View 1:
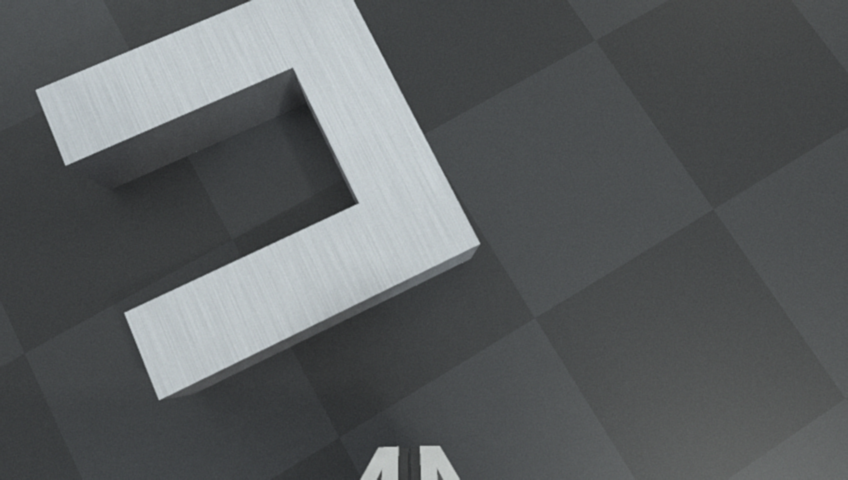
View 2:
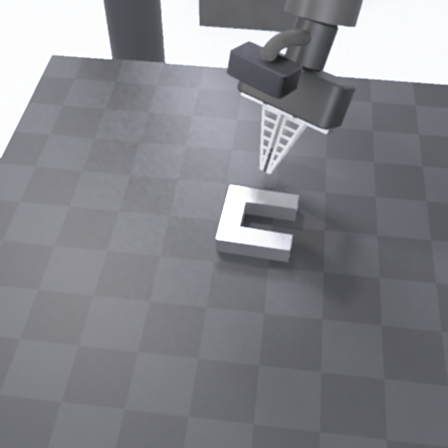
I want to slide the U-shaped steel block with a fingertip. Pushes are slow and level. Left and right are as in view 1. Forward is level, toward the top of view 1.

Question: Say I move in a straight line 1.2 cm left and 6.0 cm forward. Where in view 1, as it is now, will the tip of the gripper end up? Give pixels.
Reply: [355, 164]

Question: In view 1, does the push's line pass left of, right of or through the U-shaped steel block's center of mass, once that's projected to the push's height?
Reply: Right of it

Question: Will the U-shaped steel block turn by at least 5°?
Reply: Yes
